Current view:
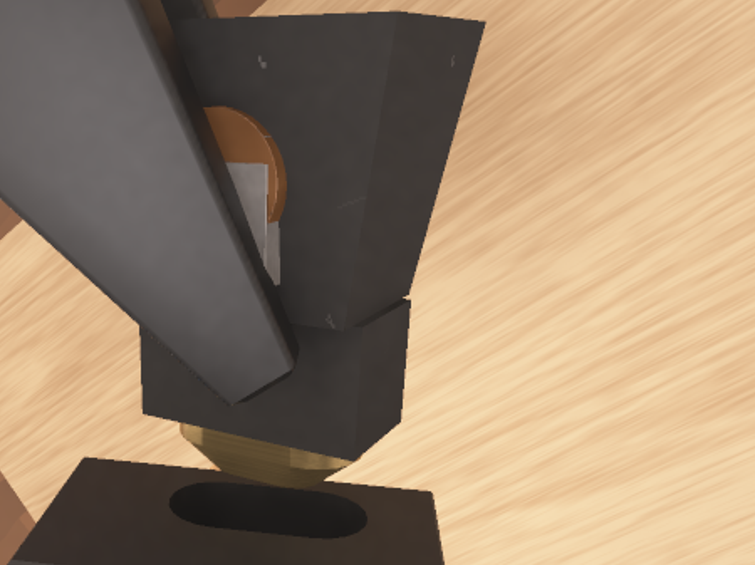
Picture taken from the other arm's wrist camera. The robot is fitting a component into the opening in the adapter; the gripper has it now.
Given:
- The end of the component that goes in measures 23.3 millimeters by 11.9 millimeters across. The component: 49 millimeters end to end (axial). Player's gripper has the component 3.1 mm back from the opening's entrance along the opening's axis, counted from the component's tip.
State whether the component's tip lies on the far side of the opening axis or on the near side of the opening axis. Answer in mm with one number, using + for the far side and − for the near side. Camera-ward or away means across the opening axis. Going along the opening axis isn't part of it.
4
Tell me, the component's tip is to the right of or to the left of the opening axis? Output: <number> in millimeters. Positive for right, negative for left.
0
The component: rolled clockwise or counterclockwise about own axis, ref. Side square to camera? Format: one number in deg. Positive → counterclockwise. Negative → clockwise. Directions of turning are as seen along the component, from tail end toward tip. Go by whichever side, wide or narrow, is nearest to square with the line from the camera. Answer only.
-28
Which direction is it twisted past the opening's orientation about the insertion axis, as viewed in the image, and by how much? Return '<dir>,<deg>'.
clockwise,23
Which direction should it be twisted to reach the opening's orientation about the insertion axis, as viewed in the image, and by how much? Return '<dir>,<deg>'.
counterclockwise,23
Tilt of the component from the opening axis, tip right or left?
Right
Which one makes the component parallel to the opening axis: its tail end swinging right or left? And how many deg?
2° right
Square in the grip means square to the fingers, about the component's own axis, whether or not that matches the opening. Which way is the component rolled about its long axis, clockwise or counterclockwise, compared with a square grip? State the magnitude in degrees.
23° clockwise
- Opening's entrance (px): (267, 508)
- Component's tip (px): (268, 469)
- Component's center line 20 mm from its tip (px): (272, 308)
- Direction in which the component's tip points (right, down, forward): [0.01, 0.92, 0.38]
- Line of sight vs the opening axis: 63°
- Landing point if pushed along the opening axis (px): (267, 492)
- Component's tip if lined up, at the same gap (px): (268, 484)
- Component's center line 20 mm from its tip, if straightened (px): (279, 309)
